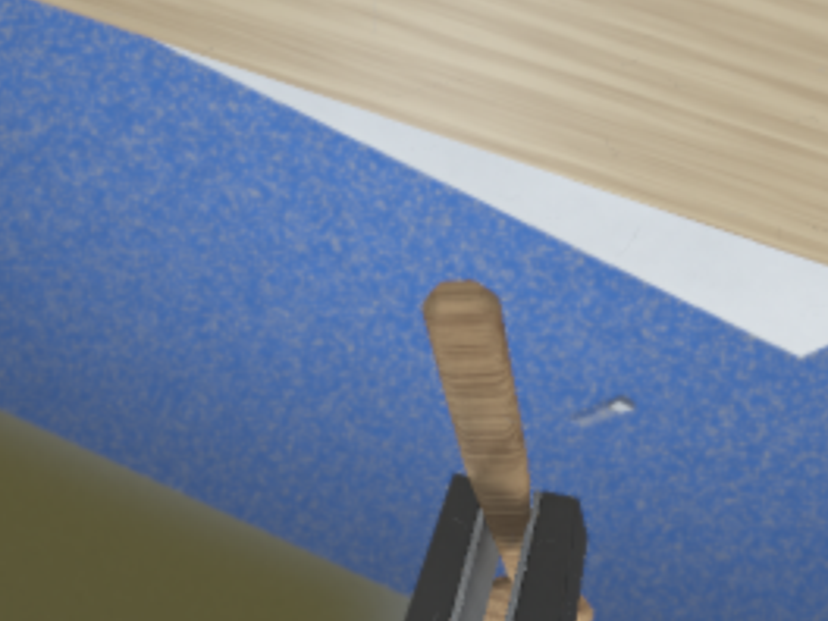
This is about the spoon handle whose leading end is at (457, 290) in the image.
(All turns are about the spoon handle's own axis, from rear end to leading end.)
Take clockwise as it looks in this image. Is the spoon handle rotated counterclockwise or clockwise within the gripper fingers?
Counterclockwise
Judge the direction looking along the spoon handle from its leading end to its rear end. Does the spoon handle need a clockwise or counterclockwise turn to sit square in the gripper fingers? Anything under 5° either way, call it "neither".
Clockwise
